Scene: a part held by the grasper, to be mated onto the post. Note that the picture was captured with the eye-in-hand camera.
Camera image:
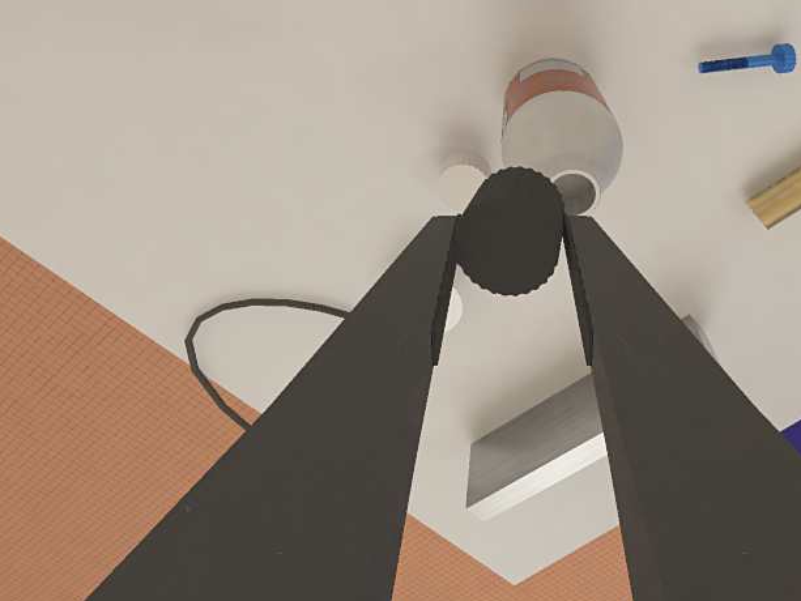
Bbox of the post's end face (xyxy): [542, 168, 600, 220]
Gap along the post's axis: 37 mm
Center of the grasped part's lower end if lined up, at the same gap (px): x=587, y=262
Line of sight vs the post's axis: 29°

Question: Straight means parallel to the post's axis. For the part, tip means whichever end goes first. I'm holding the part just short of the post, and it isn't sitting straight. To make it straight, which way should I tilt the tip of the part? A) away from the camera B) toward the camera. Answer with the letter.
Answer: B

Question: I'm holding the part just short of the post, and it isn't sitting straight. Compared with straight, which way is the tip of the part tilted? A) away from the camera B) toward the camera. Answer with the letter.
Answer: A
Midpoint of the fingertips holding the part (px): x=512, y=225
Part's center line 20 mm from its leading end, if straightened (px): x=520, y=256
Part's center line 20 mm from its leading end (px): x=505, y=247
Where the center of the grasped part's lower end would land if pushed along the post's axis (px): x=518, y=151
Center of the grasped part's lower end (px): x=519, y=210

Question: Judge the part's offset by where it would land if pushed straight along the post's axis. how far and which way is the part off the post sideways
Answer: 16 mm left

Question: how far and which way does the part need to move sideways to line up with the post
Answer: 16 mm right

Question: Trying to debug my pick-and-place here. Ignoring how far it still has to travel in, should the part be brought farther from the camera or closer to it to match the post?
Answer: Farther

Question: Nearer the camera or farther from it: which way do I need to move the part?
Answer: Farther from it.
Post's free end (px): x=571, y=195
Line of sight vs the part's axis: 25°
